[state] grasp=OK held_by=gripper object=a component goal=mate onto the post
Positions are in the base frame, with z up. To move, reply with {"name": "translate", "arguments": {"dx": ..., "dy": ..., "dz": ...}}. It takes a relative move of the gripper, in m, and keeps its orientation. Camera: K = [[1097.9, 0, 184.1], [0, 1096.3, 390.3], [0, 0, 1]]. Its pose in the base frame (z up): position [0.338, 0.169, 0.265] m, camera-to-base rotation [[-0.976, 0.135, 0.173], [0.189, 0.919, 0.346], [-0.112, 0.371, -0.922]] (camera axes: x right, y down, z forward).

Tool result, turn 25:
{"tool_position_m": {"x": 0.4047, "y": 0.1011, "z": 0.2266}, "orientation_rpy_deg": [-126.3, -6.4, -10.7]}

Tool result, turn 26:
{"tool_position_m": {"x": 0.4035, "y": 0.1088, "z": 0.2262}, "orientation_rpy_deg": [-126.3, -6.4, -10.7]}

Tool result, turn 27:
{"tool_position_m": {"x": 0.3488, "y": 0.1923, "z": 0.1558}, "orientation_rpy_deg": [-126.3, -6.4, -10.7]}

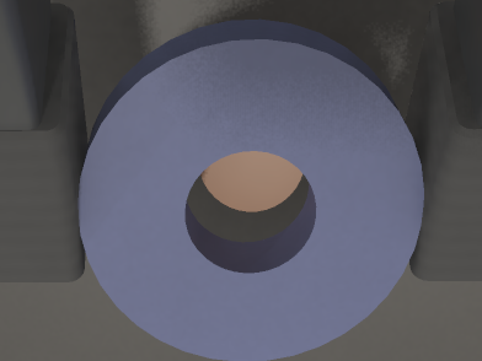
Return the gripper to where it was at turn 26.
{"name": "translate", "arguments": {"dx": 0.0547, "dy": -0.0835, "dz": 0.0704}}
